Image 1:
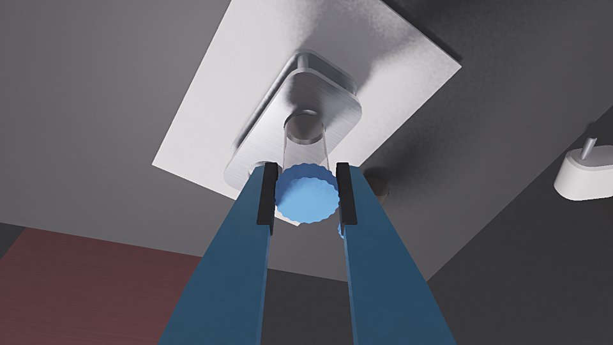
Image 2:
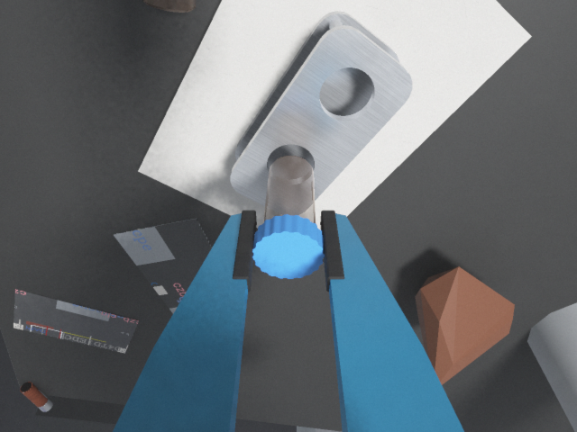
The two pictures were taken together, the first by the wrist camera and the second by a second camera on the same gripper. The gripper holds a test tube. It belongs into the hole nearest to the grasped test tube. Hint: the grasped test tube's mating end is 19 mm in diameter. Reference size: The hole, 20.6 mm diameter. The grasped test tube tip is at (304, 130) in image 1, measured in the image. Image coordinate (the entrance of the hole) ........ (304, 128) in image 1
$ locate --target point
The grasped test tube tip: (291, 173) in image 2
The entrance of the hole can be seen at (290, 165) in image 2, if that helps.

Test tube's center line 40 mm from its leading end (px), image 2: (288, 241)
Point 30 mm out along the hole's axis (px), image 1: (304, 169)
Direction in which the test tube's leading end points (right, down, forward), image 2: [0.03, -0.68, 0.74]

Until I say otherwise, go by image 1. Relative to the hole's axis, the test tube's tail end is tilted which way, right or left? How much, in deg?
Right, 1°

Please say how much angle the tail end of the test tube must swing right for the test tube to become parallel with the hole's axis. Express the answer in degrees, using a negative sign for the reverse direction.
-1
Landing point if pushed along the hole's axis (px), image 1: (304, 125)
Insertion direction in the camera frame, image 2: [0.00, -0.65, 0.76]
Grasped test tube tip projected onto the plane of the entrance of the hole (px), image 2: (291, 168)

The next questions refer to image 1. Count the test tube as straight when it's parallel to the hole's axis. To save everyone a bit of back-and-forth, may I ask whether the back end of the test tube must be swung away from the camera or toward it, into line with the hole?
Away

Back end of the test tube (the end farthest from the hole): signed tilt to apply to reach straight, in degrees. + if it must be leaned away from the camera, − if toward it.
2°

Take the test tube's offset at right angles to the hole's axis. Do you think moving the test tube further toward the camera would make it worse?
Yes
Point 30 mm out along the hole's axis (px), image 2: (291, 210)
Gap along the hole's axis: 3.7 mm
